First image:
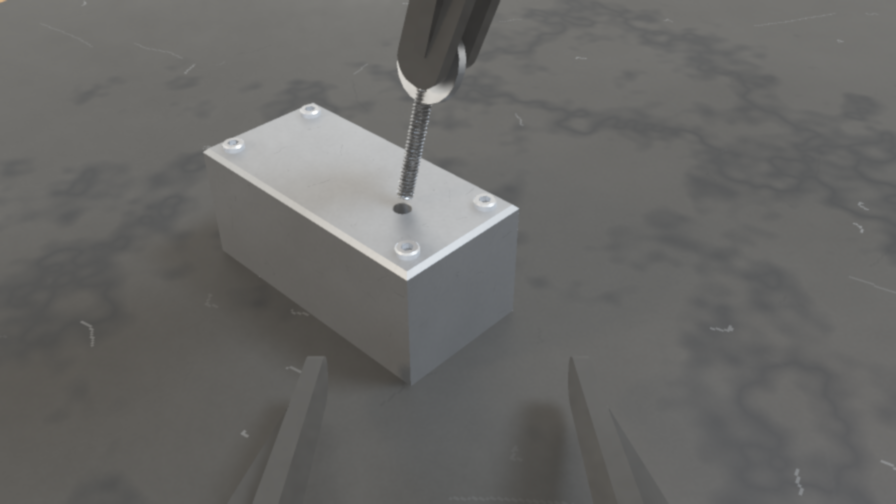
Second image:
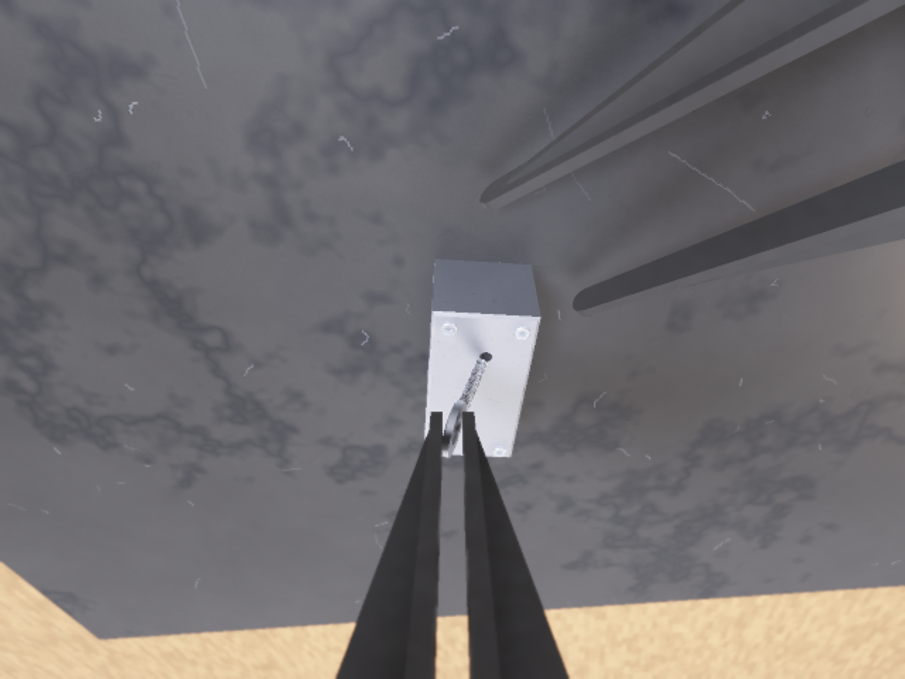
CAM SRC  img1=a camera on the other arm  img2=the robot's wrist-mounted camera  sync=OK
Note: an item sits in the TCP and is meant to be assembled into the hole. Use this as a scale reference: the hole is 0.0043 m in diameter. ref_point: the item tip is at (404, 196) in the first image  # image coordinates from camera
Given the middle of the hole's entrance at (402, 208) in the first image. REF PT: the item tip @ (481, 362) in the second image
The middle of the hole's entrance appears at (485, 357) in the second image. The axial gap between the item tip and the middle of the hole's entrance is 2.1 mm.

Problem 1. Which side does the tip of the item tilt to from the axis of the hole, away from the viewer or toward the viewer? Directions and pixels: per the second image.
away

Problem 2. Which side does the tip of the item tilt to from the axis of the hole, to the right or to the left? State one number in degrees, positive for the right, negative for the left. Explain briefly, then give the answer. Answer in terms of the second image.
Tip at (481, 362)
30 mm back along its center line: (454, 426)
If it were straight, that would be at (485, 430)
The difference has a component of 30.9 px to the left
At about 3.3 px/mm, that's 30.9 / 3.3 = 9.4 mm
Its tail end leans asin(9.4 / 30) = 18° that way, so its tip points to the right
Final answer: 18

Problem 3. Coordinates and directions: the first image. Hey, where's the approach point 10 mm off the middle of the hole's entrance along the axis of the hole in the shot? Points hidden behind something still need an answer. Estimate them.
(401, 170)

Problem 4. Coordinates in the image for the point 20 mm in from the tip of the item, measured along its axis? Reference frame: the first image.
(421, 110)

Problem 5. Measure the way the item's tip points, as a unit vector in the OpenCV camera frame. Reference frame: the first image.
[-0.20, 0.90, 0.39]

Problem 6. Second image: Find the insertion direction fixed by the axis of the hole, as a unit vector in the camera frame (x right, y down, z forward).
[0.00, -0.65, 0.76]

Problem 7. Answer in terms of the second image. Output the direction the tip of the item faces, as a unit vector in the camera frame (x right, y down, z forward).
[0.31, -0.62, 0.72]

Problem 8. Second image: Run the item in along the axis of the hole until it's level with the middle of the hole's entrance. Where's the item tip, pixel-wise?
(481, 358)

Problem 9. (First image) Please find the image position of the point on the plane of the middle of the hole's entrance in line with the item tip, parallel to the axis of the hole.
(404, 204)

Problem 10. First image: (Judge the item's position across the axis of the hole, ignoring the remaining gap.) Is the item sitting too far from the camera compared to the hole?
Yes

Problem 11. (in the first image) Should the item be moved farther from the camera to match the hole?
No
